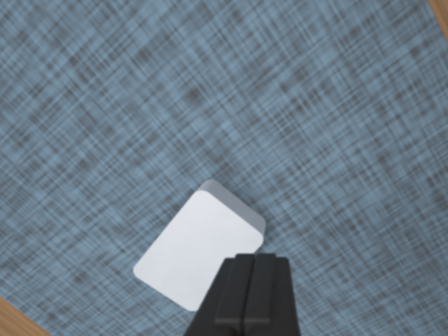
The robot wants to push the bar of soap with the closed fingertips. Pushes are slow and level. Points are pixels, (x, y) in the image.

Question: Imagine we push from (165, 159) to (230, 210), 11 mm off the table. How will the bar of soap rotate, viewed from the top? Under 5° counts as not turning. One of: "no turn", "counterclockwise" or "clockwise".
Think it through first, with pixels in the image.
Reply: In the image, it goes mostly right.
The center of mass is at (201, 247).
The push's line passes above the center of mass.
Pushing right, above the center of mass, turns it clockwise.
Answer: clockwise
